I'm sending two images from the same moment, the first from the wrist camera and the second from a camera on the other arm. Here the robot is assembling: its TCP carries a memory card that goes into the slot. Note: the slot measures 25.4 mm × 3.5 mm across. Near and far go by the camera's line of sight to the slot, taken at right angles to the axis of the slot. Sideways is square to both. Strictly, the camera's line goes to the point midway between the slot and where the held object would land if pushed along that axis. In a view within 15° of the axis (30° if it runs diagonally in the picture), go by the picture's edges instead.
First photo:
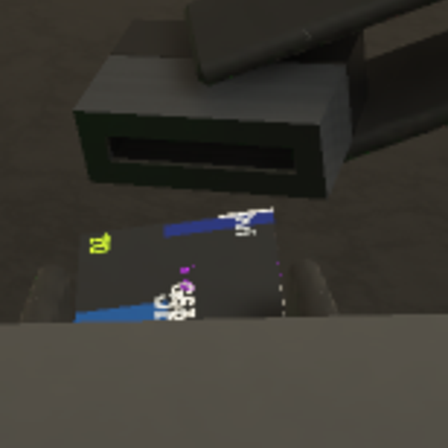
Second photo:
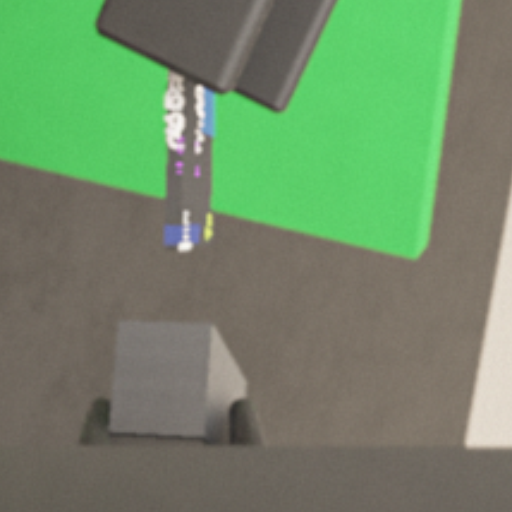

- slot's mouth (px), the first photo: (198, 154)
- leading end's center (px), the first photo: (177, 227)
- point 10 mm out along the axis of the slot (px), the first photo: (174, 200)
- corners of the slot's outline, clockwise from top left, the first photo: (107, 138), (291, 149), (293, 172), (111, 159)
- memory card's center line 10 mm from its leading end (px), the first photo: (178, 278)
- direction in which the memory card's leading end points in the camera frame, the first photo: [-0.01, -0.64, 0.77]
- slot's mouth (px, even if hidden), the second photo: (188, 354)
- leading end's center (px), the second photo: (189, 247)
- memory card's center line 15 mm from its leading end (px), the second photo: (191, 133)
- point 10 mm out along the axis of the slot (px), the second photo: (194, 282)
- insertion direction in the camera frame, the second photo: [-0.08, 0.99, -0.15]
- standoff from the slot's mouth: 14 mm
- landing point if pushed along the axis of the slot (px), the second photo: (181, 350)
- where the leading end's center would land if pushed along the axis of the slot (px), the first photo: (212, 160)
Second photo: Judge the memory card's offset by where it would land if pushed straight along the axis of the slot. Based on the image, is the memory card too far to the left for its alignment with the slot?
Yes
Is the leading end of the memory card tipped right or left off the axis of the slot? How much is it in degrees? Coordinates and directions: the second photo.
3.6 deg right
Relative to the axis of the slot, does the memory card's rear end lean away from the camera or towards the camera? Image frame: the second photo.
towards
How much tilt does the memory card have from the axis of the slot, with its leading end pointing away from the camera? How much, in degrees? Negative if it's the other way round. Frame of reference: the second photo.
19.4
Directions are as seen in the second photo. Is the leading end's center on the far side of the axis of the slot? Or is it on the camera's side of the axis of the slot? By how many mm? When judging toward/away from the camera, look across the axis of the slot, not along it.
2 mm to the camera's side
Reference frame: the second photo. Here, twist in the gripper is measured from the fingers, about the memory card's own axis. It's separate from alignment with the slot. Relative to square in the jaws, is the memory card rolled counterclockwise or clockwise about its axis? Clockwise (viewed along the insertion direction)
counterclockwise
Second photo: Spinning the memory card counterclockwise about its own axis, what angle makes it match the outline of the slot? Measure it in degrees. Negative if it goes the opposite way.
-0.3
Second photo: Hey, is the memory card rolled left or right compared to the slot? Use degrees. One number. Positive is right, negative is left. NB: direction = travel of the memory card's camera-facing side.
0.3
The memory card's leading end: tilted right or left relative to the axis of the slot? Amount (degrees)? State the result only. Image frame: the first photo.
16.8 deg left
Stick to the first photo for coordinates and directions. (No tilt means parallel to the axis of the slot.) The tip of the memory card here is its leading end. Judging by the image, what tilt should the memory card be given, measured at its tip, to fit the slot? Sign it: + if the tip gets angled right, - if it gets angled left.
16.8°
